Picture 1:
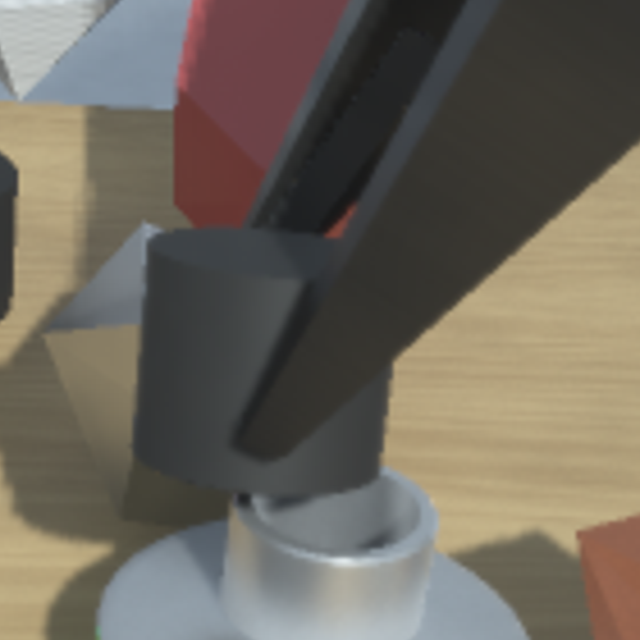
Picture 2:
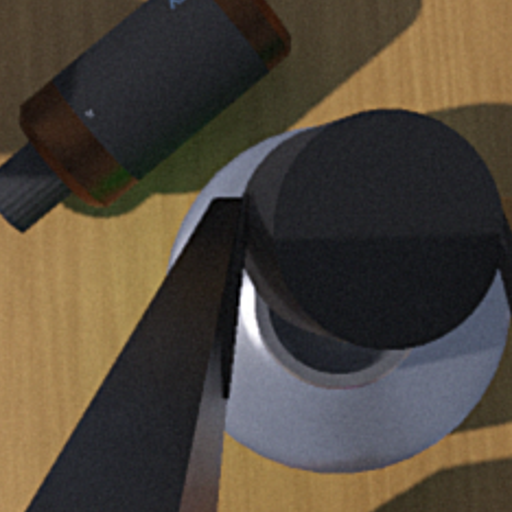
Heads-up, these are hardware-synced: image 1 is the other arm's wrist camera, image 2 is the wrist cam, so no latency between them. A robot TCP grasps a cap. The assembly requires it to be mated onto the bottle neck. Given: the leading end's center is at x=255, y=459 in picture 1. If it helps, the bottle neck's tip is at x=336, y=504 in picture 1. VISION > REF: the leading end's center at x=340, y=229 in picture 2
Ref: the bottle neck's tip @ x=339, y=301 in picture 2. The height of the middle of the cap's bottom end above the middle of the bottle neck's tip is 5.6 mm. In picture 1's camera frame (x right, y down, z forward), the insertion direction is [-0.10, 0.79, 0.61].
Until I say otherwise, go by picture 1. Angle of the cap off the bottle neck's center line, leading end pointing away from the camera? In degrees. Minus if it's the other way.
-14
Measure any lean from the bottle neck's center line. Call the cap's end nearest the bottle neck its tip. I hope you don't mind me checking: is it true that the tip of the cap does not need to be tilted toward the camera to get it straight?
Yes
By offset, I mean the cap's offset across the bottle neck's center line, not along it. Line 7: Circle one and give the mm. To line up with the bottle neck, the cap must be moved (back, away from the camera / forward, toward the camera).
Back, away from the camera, 1.6 mm
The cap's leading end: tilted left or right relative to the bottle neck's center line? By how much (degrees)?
Right, 2°
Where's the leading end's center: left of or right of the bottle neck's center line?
Left
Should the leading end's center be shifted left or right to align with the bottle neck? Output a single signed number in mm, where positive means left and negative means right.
-10.7
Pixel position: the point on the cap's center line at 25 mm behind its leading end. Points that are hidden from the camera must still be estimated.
x=276, y=255
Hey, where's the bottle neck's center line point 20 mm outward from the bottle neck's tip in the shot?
x=358, y=360
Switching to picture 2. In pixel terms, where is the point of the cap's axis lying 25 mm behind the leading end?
x=390, y=228
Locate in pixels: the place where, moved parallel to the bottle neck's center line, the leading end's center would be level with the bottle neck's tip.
x=339, y=229
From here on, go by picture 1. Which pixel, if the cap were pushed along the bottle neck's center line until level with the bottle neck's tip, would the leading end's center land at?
x=250, y=498
